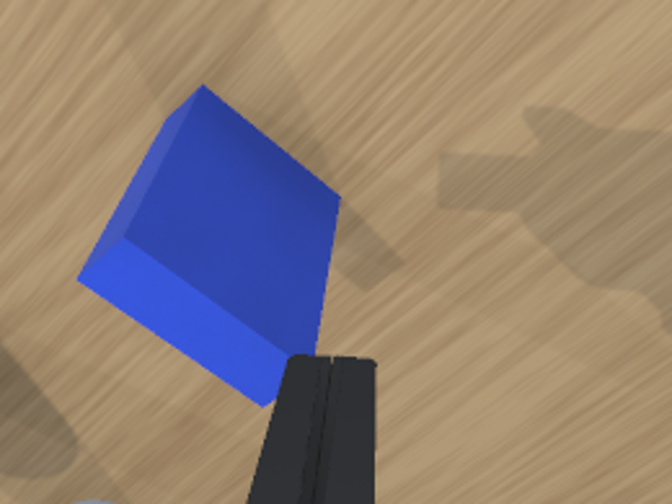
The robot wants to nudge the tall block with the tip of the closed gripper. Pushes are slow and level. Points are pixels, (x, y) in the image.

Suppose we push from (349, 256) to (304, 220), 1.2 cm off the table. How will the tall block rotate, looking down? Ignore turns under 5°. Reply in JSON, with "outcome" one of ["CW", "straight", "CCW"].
{"outcome": "straight"}
